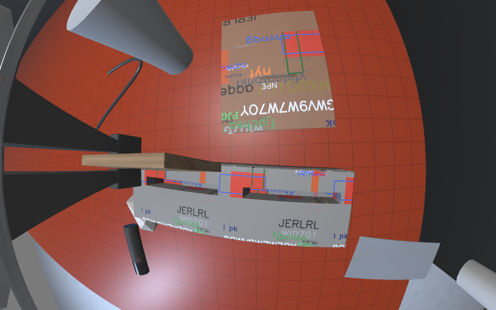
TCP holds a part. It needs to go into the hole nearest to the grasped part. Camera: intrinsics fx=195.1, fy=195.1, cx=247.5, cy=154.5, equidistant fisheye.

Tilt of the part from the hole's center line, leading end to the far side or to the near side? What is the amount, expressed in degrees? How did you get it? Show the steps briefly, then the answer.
Leading end at (180, 167)
50 mm back along its center line: (132, 162)
If it were straight, that would be at (131, 168)
The difference has a component of 0.7 px to the near side
At about 1.26 px/mm, that's 0.7 / 1.26 = 0.6 mm
Its rear end leans asin(0.6 / 50) = 1° that way, so its leading end points to the far side
Final answer: Far side, 1°

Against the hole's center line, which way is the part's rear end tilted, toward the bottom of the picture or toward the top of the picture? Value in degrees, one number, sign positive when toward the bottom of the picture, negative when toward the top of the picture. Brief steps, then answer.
Leading end at (180, 167)
50 mm back along its center line: (132, 162)
If it were straight, that would be at (131, 168)
The difference has a component of 6.5 px toward the top of the picture
At about 1.92 px/mm, that's 6.5 / 1.92 = 3.4 mm
Its rear end leans asin(3.4 / 50) = 4° that way, so its leading end points toward the bottom of the picture
Final answer: -4

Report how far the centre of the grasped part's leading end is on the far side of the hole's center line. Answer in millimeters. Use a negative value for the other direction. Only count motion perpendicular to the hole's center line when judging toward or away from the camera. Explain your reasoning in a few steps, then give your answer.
Leading end at (180, 167), hole at (178, 185)
Gap along the axis ≈ 2.9 mm
Pushed straight in, it lands at (182, 167)
Its miss has a component of 6.8 px to the near side
Scale that way ≈ 1.09 px/mm
Offset = 6.8 / 1.09 = 6.2 mm
Final answer: -6.2

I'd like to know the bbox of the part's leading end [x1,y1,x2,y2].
[148, 162, 221, 172]

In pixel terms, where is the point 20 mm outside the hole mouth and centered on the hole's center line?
(162, 188)

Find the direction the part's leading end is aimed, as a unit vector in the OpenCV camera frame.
[0.21, 0.10, 0.97]
